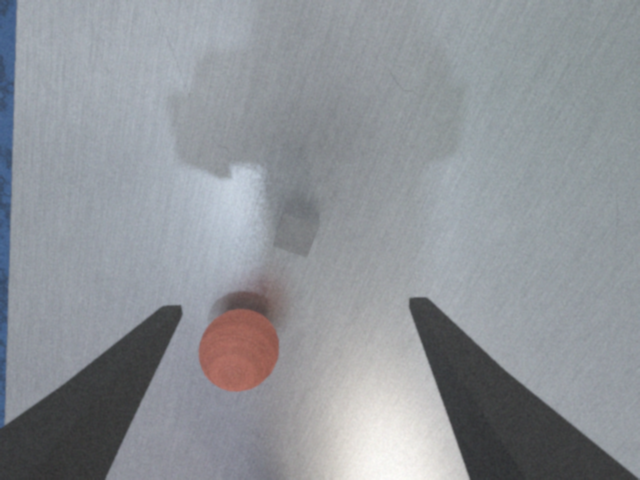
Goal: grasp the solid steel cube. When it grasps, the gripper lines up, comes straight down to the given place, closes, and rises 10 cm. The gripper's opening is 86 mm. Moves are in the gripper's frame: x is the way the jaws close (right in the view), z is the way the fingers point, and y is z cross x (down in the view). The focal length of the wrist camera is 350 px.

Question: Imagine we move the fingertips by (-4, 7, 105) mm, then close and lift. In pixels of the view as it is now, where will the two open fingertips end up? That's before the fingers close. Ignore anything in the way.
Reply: (234, 229) and (363, 225)

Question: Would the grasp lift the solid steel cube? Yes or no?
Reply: Yes

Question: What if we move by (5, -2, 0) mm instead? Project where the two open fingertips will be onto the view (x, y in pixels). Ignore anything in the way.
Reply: (193, 305) and (421, 297)

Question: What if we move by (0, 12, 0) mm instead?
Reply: (187, 335) and (406, 328)

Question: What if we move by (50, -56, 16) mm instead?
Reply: (307, 147) and (545, 139)

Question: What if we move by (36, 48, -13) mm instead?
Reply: (283, 426) and (500, 419)
